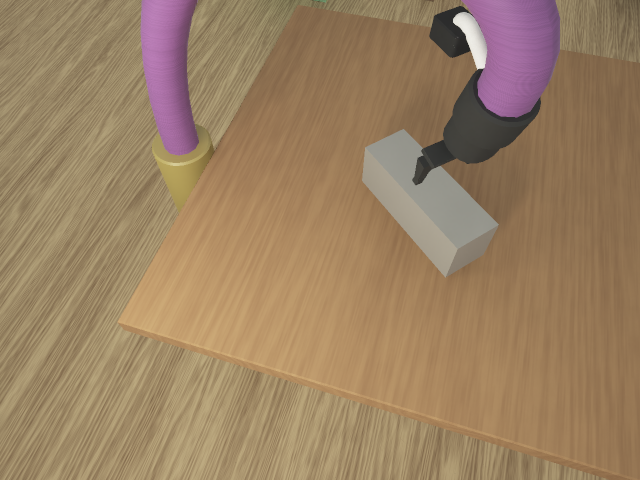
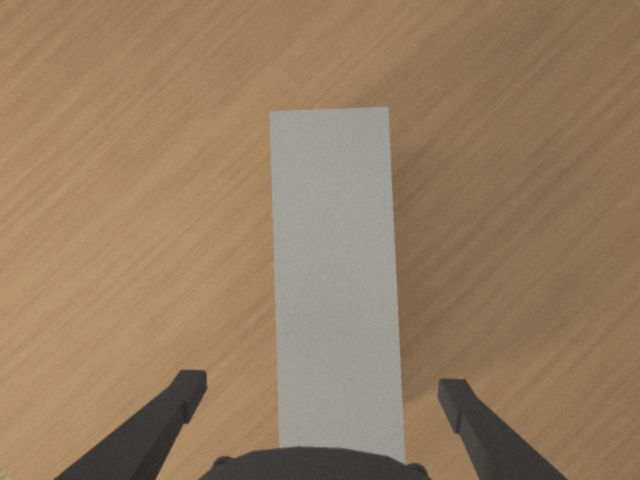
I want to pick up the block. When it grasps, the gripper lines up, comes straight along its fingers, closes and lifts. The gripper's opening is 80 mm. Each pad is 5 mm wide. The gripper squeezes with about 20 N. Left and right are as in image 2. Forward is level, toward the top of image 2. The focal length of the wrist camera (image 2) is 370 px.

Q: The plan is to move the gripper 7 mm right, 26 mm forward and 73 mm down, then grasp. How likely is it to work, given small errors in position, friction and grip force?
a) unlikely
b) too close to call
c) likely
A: c
